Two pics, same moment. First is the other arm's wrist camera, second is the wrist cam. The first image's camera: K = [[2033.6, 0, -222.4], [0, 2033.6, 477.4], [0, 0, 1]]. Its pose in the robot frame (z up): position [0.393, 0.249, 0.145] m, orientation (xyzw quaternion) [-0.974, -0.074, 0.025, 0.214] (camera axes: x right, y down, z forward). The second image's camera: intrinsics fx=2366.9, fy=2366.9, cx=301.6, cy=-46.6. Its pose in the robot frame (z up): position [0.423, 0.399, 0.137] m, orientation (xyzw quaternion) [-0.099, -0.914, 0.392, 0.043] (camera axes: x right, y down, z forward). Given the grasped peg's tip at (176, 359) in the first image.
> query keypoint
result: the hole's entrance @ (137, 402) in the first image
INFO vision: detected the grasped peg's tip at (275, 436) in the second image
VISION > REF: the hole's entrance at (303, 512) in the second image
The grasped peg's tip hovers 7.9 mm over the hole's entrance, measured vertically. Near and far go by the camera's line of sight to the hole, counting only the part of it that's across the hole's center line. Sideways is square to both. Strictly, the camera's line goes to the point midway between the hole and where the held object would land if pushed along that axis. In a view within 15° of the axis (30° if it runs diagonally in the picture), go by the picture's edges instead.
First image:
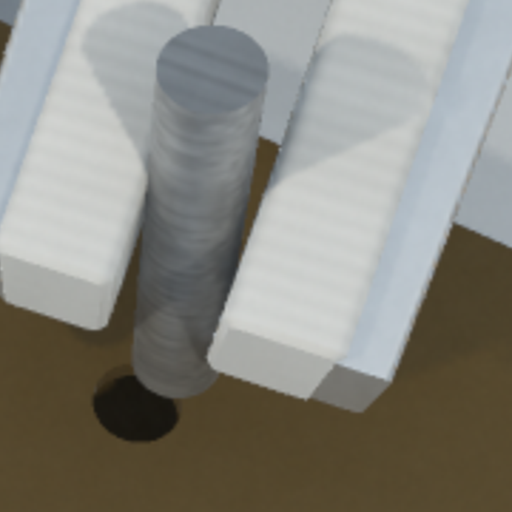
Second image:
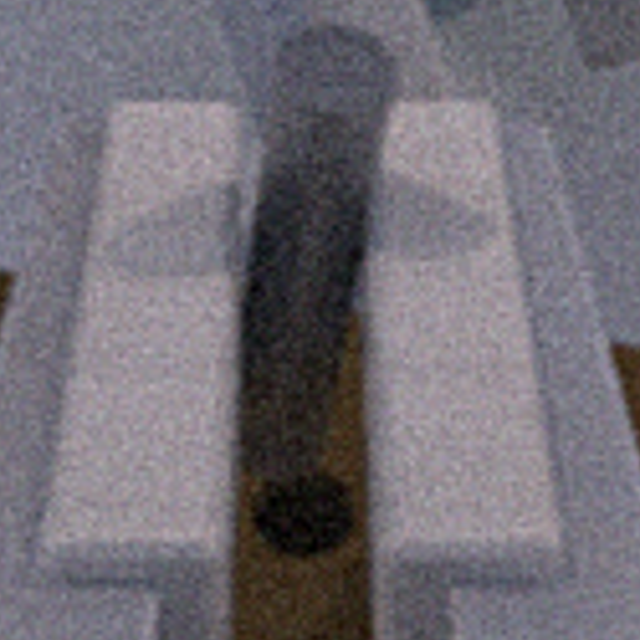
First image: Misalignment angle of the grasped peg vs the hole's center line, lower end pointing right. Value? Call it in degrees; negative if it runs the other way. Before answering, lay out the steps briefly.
Lower end at (176, 359)
30 mm back along its center line: (209, 88)
If it were straight, that would be at (264, 104)
The difference has a component of 56.6 px left
At about 18.11 px/mm, that's 56.6 / 18.11 = 3.1 mm
Its top leans asin(3.1 / 30) = 6° that way, so its lower end points right
=> +6
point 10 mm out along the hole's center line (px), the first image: (158, 336)
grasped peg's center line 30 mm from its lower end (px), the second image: (332, 91)
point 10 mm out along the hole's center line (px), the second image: (303, 416)
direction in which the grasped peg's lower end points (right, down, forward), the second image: [-0.10, 0.72, 0.69]
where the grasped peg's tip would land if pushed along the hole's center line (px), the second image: (276, 511)
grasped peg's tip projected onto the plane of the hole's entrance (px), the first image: (159, 411)
